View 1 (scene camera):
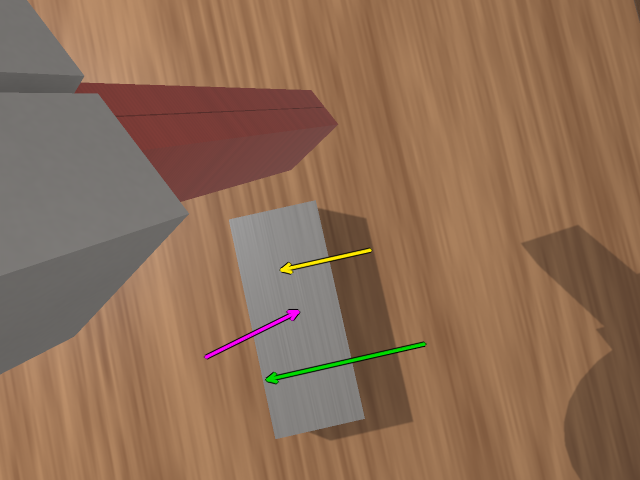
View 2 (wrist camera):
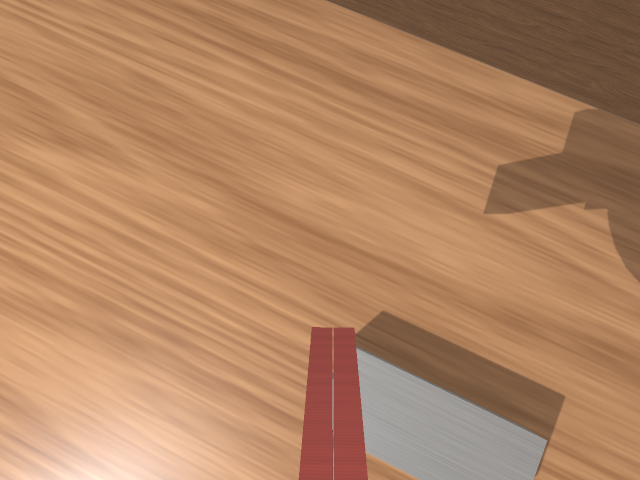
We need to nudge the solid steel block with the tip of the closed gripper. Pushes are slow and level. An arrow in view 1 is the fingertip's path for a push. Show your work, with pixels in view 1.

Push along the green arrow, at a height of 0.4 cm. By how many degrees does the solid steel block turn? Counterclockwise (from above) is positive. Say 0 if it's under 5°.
Center of mass: [297, 315]
Path: [424, 344] to [267, 379]
Looking along the push, its line passes 2.3 cm left of the center of mass.
Pushing on the left turns it clockwise.
Answer: -51
